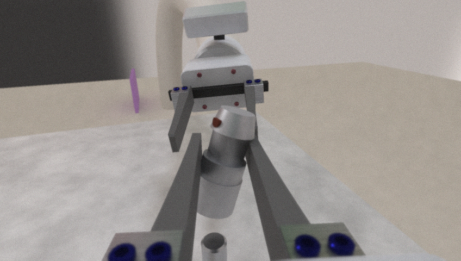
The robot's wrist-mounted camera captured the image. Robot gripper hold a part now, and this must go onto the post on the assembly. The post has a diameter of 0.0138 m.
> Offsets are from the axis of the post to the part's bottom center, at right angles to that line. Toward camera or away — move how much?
9.9 mm toward the camera.
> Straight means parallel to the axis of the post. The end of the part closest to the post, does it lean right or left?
It leans left.
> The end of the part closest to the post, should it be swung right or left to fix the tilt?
It should be swung right.
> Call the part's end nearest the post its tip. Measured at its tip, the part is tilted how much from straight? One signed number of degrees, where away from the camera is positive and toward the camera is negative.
-7.5°
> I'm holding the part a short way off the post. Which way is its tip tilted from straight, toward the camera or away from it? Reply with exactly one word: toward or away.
toward
